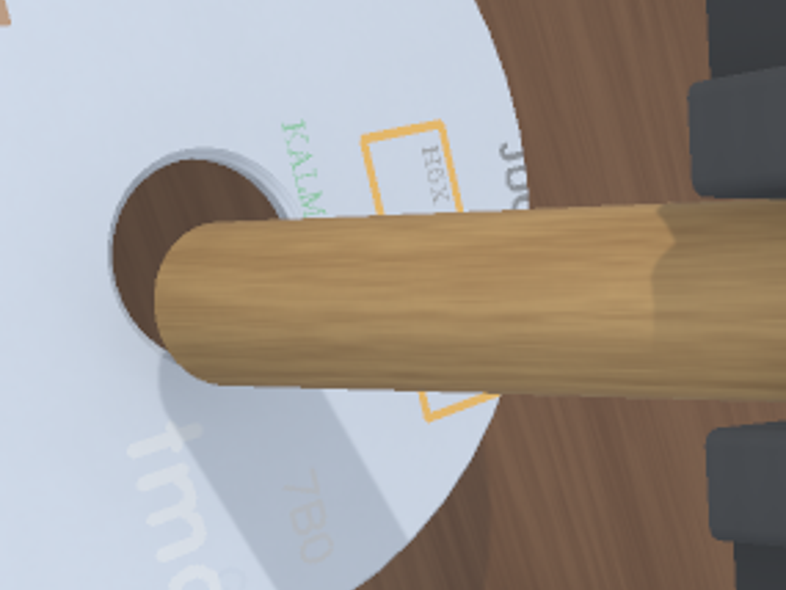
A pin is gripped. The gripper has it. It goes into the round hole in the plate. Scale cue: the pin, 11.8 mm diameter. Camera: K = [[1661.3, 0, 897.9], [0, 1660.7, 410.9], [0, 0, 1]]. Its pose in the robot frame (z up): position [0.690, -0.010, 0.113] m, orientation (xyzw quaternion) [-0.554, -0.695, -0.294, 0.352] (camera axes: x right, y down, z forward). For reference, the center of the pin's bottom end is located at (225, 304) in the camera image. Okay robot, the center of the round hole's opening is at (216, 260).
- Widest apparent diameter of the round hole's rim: 207 px
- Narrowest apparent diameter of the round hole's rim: 185 px
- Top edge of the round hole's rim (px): (207, 157)
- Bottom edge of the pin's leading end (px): (231, 385)
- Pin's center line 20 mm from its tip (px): (430, 302)
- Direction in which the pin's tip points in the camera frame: [-0.87, -0.03, 0.49]
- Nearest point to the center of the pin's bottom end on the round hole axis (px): (247, 258)
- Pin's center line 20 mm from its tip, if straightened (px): (404, 298)
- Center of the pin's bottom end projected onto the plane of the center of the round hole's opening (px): (194, 305)
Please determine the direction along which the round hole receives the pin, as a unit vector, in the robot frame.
[0.00, 0.00, -1.00]
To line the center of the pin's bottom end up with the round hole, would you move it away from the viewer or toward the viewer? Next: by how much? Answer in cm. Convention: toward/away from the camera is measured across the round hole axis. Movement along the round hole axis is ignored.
0.20 cm away
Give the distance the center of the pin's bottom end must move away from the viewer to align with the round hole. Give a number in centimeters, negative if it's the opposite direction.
0.20
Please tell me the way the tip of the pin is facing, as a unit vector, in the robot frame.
[0.01, -0.11, -0.99]
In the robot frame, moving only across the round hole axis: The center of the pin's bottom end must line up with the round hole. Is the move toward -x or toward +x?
-x
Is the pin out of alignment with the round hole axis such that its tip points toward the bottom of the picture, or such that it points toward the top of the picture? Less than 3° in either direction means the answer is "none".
none
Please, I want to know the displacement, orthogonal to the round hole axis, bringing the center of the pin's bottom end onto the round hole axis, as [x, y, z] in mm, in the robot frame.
[-3.7, 0.9, 0.0]
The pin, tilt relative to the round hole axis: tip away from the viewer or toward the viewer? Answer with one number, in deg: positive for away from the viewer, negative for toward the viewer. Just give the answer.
-6
